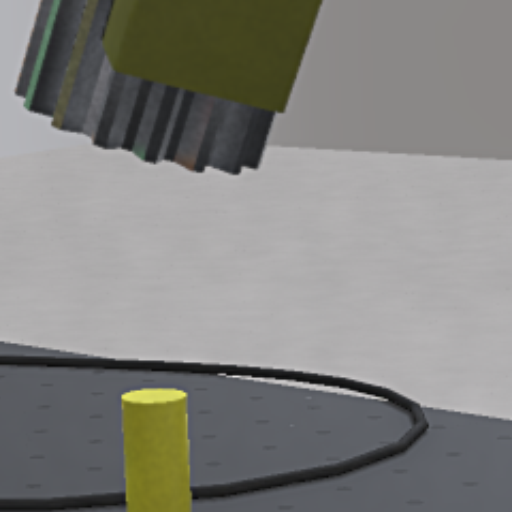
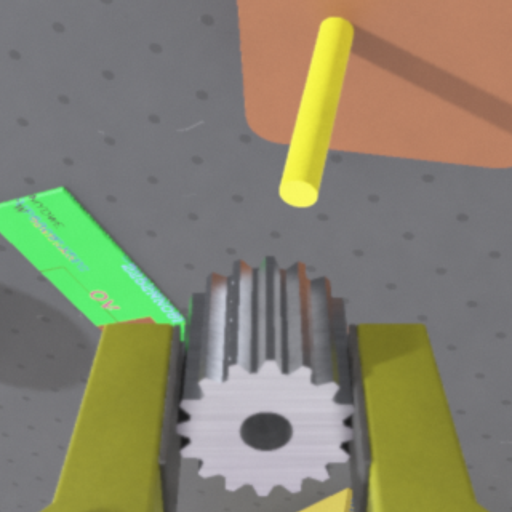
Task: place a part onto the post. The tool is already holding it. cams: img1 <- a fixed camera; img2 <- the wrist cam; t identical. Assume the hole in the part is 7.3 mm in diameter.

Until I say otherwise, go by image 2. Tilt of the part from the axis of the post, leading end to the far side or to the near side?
Far side

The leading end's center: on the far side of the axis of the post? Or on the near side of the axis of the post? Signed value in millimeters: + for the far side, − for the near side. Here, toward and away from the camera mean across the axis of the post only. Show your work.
Image 2: leading end at [266, 323], post at [298, 193]
Image 1: leading end at [138, 124], post at [153, 395]
Let g be the gap along the axis, d the offset away from image 2's camera, and s the offset to the right in image 2
s ≈ -0.3 mm
In image 2 it looks 20.3 mm out along the axis: 0.76 g + 0.66 d = 20.3
In image 1 it looks -0.3 mm across the axis (right is positive): -1.0 d - 0.02 s = -0.3
Solving: g = 26.4 mm, d = 0.3 mm
Final answer: 0.3

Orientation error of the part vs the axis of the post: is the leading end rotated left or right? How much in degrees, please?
8 degrees left
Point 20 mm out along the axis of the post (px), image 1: [145, 192]
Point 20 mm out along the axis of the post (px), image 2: [276, 288]
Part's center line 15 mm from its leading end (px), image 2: [266, 387]
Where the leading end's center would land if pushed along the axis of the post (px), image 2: [296, 194]
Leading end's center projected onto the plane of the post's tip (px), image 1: [150, 395]
